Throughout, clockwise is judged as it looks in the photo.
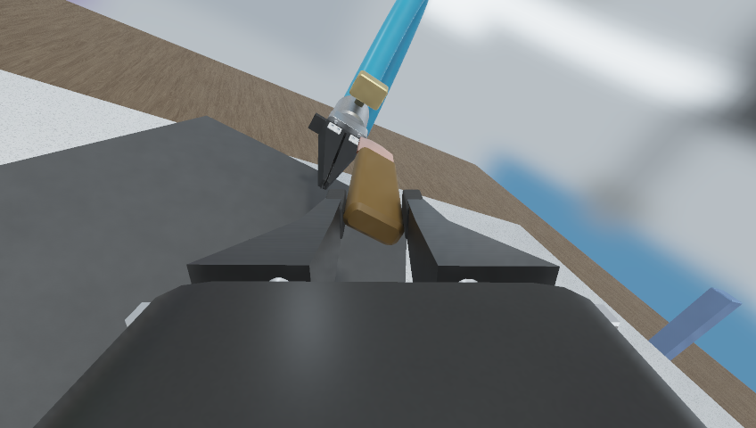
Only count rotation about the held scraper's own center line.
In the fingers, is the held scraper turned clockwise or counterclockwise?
clockwise
